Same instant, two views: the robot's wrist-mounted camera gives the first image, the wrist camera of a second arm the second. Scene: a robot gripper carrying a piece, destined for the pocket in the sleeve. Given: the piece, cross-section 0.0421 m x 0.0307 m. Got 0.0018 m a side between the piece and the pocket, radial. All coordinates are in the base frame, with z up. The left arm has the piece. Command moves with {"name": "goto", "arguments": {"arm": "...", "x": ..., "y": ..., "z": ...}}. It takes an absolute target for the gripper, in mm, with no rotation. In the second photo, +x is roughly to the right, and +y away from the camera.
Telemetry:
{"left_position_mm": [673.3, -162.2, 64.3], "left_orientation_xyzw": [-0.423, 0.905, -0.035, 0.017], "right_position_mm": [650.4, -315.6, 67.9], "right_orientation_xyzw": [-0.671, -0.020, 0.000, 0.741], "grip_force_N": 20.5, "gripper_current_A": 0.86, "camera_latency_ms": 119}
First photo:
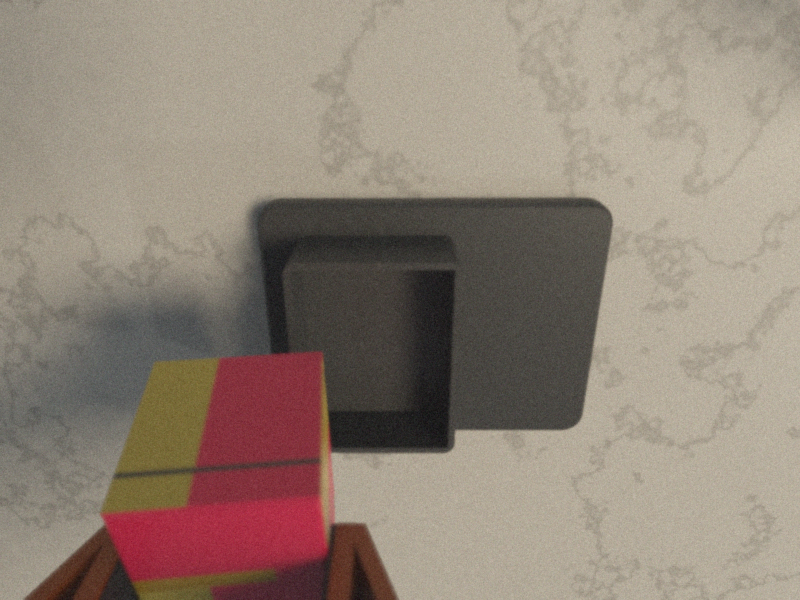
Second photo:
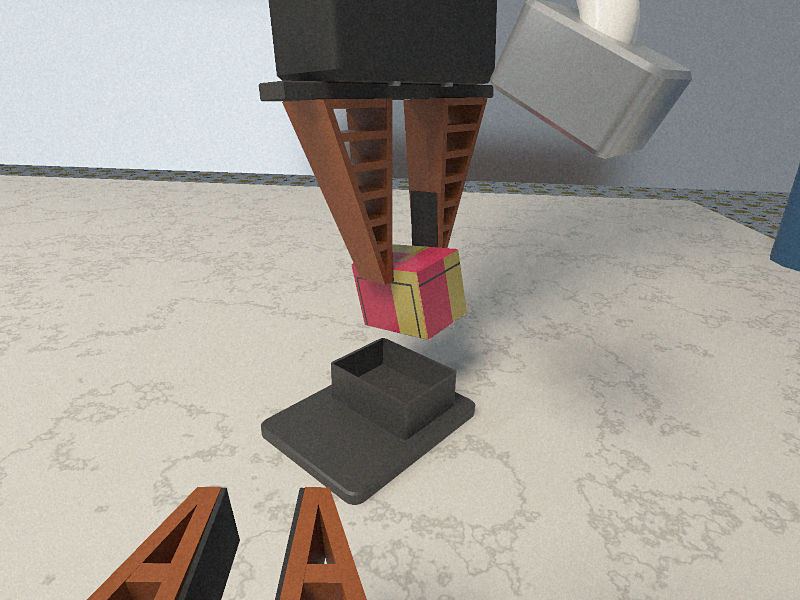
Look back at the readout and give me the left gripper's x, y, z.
[673.3, -162.2, 64.3]
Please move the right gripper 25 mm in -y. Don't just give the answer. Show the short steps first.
Now at [650.4, -315.6, 67.9]
Move by [0.0, -25.0, 0.0]
x: 650.4 + 0.0 = 650.4
y: -315.6 - 25.0 = -340.6
z: 67.9 + 0.0 = 67.9
Answer: {"name": "goto", "arguments": {"arm": "right", "x": 650.4, "y": -340.6, "z": 67.9}}
